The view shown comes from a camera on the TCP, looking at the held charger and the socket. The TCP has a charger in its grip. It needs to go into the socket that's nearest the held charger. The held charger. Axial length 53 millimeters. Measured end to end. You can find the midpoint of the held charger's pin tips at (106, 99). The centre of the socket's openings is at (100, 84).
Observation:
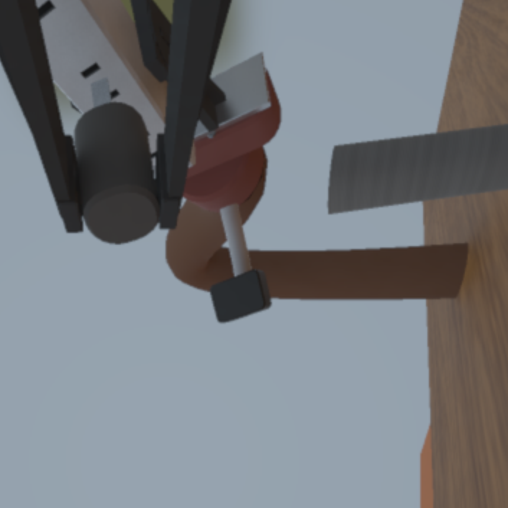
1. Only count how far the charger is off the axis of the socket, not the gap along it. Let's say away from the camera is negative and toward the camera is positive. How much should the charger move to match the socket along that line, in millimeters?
-6.2 mm
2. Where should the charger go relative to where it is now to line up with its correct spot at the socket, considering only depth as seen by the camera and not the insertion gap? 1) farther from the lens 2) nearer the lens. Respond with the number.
1
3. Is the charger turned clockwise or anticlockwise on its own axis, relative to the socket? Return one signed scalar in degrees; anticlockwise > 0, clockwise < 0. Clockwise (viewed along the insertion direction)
-15
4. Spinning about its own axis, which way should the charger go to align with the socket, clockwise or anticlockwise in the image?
It should go anticlockwise.
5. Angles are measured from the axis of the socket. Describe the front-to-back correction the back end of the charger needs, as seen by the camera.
Leaning away from the camera
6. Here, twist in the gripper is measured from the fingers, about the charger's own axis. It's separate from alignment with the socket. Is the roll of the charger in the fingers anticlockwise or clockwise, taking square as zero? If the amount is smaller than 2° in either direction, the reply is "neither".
anticlockwise
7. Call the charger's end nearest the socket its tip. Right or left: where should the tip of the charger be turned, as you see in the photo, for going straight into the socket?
right
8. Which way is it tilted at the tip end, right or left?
left
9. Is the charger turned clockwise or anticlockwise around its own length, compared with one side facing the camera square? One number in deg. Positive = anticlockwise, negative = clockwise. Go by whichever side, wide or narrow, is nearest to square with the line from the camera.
14
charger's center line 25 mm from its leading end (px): (113, 153)
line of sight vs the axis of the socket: 46°
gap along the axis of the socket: 11.8 mm
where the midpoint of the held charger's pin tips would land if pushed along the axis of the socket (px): (103, 68)
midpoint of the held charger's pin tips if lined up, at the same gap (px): (102, 113)
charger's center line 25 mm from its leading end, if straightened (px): (110, 164)
